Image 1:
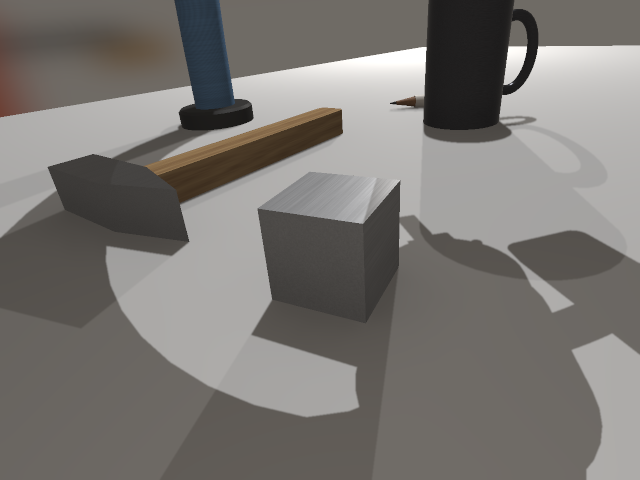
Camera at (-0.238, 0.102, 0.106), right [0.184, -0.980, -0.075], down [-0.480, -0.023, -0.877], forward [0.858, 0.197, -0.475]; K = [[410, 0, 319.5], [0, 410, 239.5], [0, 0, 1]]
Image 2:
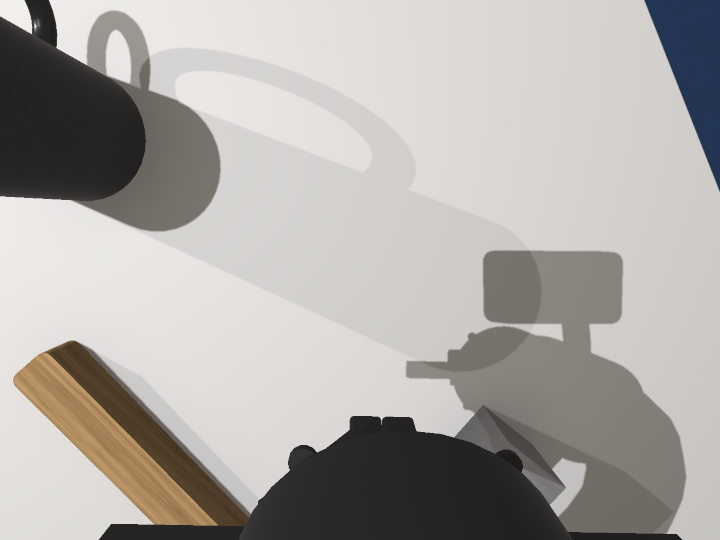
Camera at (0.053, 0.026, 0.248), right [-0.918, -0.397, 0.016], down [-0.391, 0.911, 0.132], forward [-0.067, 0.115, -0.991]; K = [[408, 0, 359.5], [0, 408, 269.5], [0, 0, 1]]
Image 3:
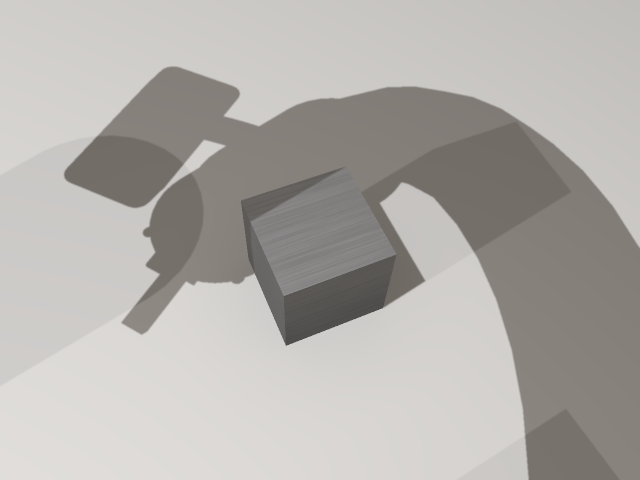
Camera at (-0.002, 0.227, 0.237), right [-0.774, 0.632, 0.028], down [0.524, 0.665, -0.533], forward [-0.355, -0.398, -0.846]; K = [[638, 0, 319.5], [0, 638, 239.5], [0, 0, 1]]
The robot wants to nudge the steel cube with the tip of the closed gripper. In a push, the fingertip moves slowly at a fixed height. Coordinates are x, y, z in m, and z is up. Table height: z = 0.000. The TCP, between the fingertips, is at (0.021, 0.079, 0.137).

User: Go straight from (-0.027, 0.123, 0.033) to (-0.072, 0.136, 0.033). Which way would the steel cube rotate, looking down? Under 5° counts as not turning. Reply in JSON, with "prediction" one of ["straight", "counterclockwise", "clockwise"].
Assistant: {"prediction": "counterclockwise"}
